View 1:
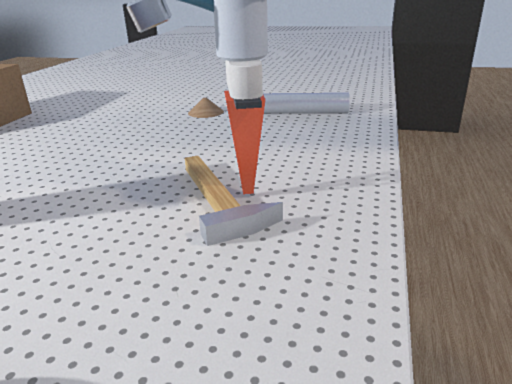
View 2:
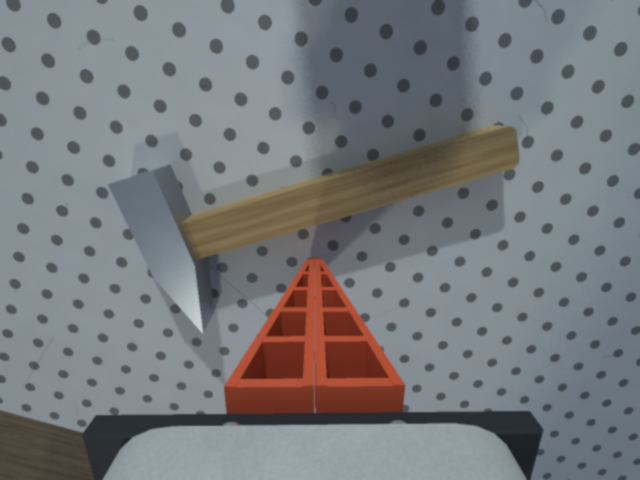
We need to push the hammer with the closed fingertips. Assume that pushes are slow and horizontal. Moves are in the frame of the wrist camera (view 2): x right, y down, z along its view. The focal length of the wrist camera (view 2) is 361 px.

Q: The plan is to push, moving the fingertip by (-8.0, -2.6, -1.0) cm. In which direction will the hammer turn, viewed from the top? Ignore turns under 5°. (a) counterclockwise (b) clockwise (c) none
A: a
